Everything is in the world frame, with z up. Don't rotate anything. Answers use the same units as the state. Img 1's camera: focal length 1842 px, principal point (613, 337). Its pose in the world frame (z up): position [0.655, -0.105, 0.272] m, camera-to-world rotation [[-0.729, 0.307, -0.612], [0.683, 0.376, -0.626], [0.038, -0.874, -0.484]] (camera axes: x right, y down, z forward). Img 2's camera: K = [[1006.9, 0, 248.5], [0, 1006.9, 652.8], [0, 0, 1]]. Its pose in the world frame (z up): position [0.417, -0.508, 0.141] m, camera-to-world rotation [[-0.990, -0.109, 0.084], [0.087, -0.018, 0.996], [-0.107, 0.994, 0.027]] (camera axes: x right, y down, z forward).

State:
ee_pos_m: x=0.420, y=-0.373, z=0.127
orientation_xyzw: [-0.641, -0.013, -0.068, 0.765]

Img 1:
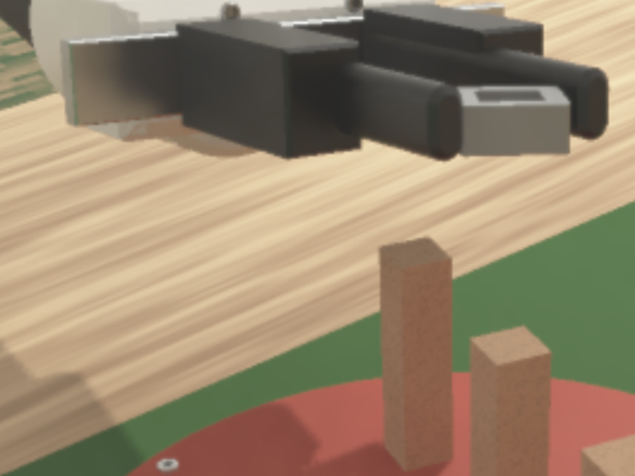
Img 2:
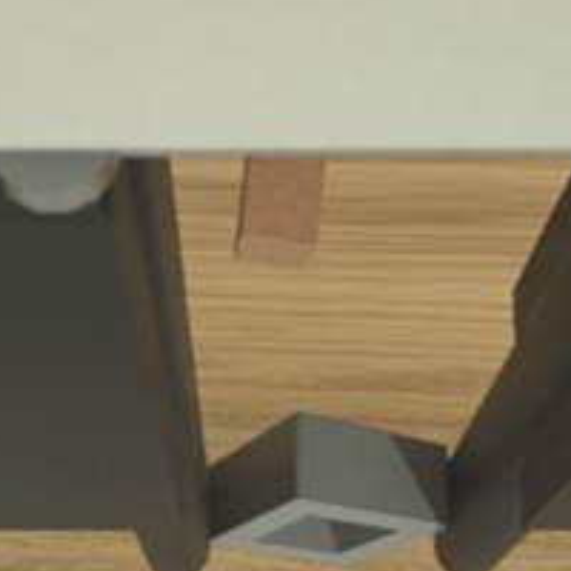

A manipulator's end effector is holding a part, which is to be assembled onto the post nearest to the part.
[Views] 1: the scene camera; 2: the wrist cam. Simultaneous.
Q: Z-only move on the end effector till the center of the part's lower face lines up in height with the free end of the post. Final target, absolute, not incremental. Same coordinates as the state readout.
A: x=0.420, y=-0.373, z=0.082

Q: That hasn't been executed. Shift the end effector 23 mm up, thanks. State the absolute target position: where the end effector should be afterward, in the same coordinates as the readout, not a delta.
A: x=0.420, y=-0.373, z=0.150
